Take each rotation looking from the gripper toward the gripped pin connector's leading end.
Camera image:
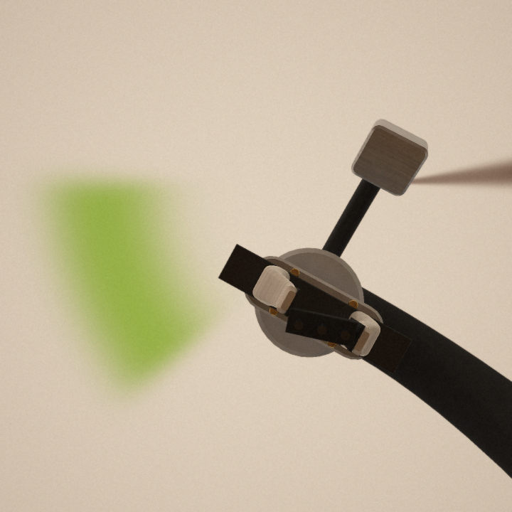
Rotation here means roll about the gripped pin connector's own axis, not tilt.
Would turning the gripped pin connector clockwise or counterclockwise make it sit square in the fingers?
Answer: Counterclockwise
